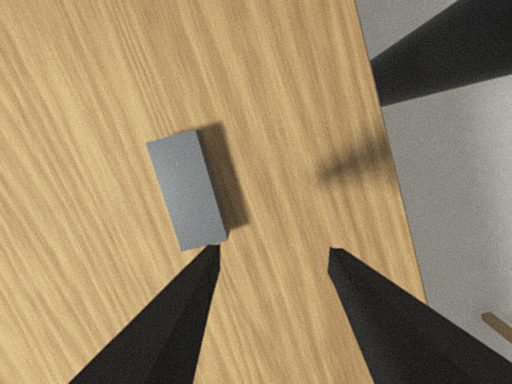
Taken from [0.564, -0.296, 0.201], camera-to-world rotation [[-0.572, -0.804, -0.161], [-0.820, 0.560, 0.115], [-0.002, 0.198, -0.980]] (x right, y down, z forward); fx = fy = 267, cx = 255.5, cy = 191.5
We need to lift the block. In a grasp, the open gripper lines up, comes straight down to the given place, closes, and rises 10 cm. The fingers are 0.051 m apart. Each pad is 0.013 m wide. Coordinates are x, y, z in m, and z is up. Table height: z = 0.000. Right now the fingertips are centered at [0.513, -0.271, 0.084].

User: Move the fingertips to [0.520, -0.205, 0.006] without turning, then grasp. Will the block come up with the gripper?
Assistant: No.

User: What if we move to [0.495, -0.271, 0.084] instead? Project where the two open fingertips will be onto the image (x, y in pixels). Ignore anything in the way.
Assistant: [242, 286] and [347, 289]

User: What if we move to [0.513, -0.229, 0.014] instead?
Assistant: [186, 246] and [254, 248]

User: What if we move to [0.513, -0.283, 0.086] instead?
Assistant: [239, 245] and [350, 248]

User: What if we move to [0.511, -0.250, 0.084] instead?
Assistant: [186, 284] and [292, 287]

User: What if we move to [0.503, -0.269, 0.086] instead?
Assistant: [229, 278] and [337, 281]

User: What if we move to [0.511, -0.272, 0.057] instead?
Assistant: [228, 238] and [317, 240]

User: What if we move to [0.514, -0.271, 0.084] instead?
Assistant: [219, 255] and [327, 258]
